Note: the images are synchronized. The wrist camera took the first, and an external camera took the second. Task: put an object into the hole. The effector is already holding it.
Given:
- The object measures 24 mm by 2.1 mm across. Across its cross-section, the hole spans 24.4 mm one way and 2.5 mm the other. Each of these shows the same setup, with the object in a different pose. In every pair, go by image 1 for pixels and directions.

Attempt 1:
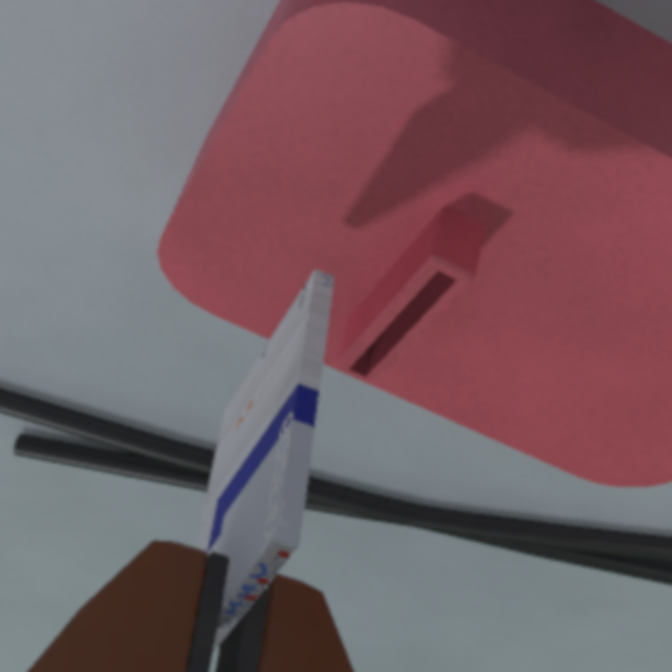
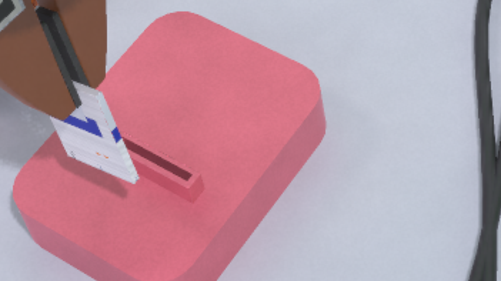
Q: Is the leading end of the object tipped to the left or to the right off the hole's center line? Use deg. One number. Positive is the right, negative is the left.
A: -7
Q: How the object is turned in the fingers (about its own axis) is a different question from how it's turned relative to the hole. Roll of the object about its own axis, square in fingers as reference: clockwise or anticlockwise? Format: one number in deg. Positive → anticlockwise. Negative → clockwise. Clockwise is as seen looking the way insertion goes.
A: 0
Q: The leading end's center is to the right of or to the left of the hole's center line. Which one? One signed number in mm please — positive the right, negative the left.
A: -12.5
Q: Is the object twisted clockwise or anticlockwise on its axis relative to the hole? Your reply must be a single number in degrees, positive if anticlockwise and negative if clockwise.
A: 0
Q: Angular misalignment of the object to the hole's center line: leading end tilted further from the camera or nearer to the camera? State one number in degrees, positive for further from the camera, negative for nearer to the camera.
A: 10
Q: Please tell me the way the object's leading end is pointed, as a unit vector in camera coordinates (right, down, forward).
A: [0.01, -0.65, 0.76]

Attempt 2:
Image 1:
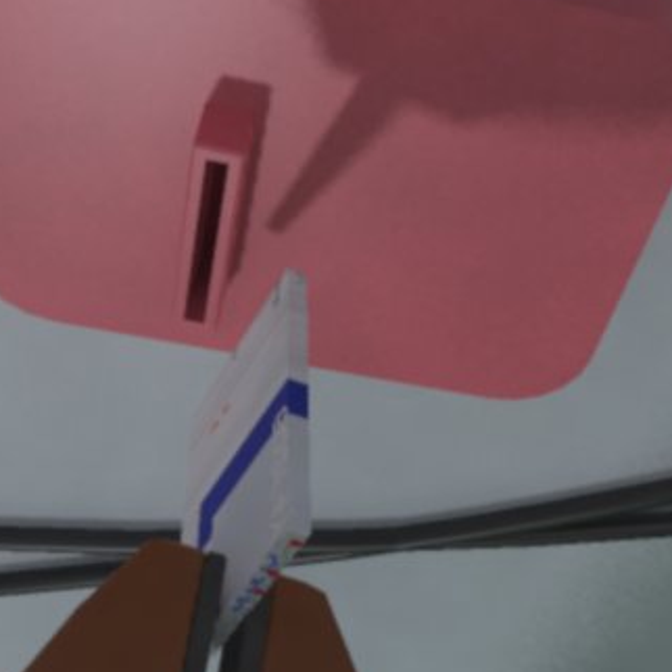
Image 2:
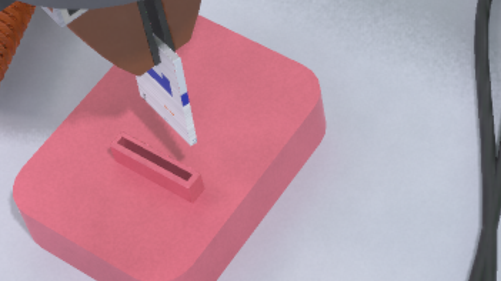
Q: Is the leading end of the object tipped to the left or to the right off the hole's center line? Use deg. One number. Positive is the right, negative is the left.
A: -6
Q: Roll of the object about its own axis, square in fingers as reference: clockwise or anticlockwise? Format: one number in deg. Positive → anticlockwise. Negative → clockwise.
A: -2
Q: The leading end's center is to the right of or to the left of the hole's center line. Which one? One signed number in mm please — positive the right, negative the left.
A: 6.8
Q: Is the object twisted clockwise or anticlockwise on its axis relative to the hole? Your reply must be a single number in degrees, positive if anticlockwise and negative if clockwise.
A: -17
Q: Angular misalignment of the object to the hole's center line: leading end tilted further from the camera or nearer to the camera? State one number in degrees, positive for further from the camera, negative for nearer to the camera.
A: 3
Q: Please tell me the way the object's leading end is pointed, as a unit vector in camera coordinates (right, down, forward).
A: [-0.11, -0.63, 0.77]

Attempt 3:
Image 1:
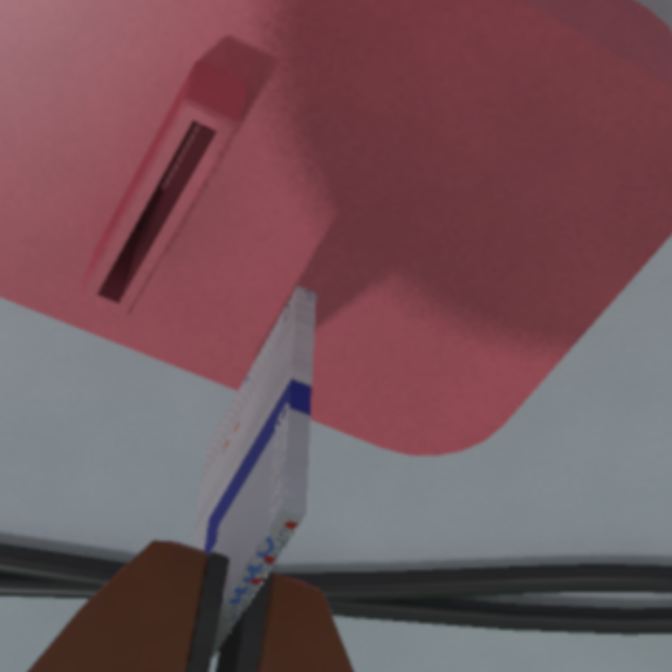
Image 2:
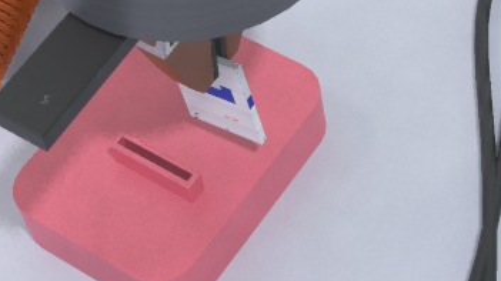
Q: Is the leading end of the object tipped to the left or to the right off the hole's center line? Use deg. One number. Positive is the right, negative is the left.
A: -1
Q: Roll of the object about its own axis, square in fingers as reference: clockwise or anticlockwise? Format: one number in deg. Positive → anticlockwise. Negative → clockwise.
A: 0
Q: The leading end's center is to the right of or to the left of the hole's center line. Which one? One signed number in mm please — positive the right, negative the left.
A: 13.8
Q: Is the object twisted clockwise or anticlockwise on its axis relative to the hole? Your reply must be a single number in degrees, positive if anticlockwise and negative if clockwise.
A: 2
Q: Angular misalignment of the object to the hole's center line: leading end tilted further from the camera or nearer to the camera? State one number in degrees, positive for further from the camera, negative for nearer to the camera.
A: 6
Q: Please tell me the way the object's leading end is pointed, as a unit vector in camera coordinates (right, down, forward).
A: [-0.07, -0.52, 0.85]

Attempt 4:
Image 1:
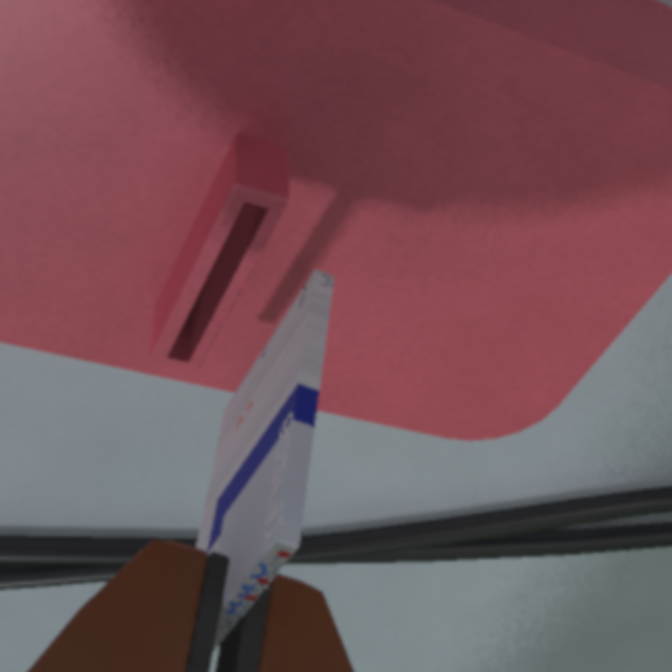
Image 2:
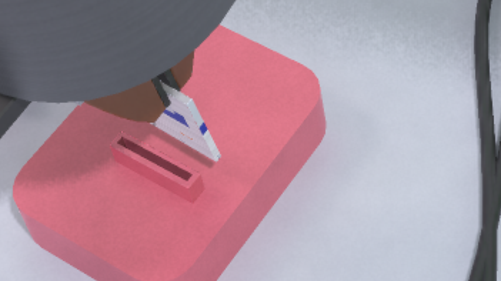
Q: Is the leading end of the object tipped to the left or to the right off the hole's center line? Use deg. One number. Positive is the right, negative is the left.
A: 7
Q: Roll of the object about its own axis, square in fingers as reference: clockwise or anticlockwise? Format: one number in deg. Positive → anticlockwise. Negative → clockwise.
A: 0
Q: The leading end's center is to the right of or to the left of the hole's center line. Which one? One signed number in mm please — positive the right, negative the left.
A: 6.5
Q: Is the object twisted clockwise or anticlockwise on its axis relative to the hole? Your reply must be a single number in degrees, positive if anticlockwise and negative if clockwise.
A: -2
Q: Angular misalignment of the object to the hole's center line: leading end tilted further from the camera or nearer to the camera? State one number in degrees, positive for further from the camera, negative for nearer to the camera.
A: 3
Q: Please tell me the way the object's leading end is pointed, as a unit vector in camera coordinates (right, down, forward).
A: [0.01, -0.65, 0.76]
